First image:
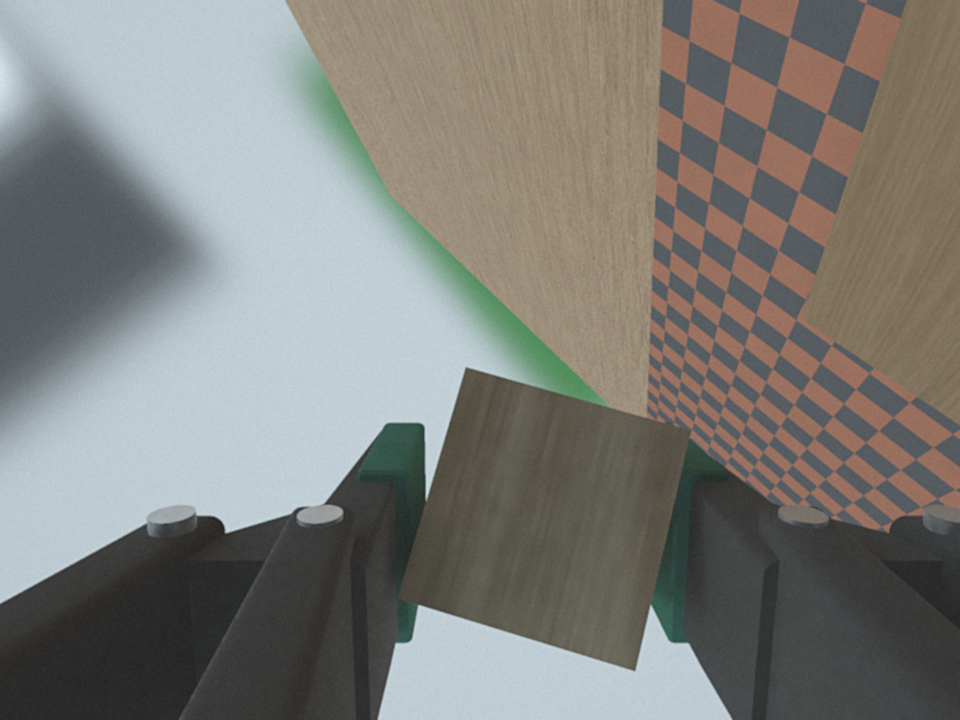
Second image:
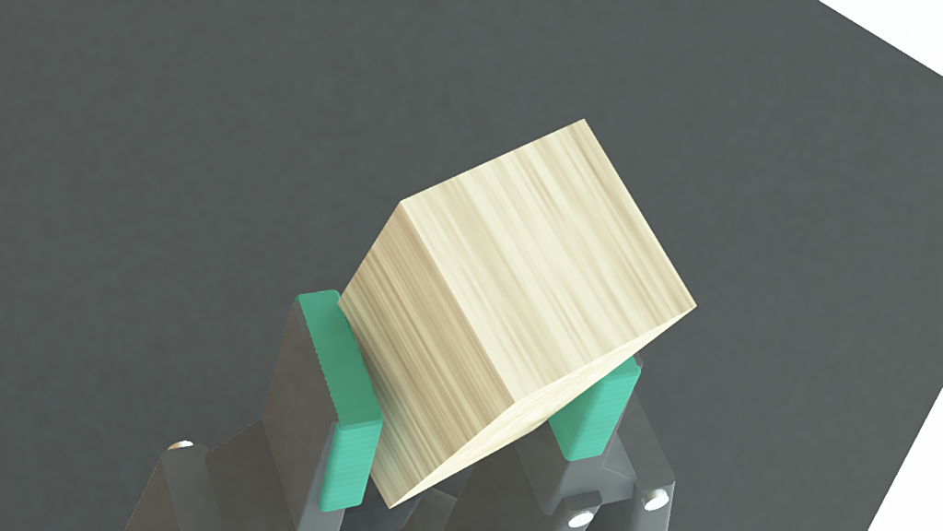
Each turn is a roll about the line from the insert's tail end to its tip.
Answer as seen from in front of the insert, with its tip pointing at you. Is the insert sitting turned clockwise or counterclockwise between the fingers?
Counterclockwise
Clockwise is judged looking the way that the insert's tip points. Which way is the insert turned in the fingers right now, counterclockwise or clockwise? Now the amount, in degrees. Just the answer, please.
Clockwise, 16°
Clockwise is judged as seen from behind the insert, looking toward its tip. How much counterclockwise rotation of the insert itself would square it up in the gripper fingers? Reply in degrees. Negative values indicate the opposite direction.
+16
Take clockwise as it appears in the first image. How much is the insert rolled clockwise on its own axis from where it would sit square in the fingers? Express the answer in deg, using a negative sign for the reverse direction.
+16
